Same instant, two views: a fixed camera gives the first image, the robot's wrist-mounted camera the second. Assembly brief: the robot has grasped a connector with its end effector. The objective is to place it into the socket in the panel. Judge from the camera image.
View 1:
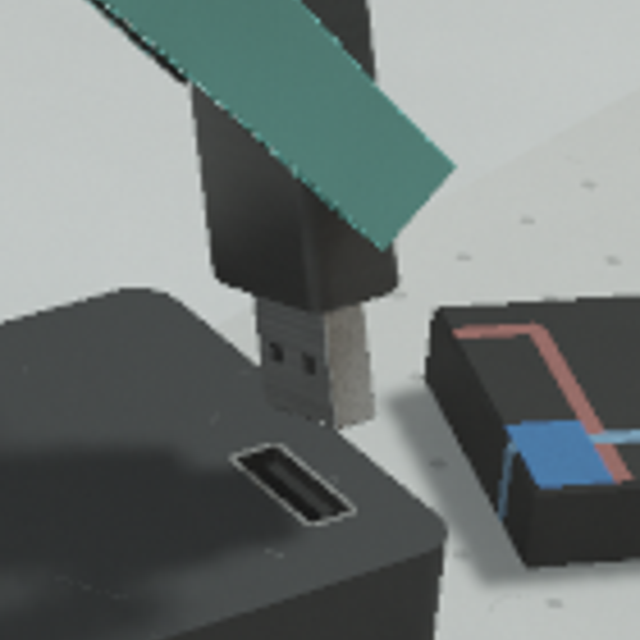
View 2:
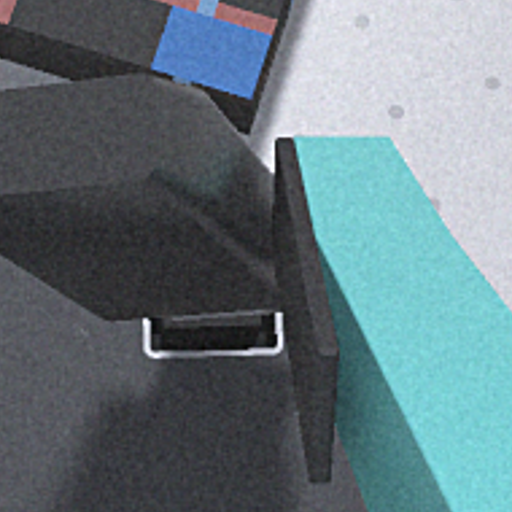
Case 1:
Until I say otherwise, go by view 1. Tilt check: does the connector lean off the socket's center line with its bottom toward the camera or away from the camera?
toward
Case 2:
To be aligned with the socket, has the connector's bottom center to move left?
yes
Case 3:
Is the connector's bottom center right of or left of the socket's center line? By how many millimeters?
right, 1.8 mm
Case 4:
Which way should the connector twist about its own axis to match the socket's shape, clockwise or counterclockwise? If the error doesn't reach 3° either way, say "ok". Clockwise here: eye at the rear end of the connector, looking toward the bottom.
ok
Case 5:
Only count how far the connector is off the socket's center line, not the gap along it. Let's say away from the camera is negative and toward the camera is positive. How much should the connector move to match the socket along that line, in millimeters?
-0.6 mm
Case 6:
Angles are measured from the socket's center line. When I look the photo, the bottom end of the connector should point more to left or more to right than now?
left
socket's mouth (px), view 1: [293, 484]
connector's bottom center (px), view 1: [320, 411]
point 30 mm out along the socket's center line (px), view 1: [323, 203]
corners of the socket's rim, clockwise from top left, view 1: [233, 458], [276, 445], [353, 510], [310, 524]
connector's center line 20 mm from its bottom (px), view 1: [296, 201]
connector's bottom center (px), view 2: [233, 292]
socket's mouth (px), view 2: [212, 326]
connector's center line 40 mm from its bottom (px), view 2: [88, 167]
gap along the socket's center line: 8.5 mm
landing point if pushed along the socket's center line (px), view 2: [228, 316]
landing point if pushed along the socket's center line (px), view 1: [312, 490]
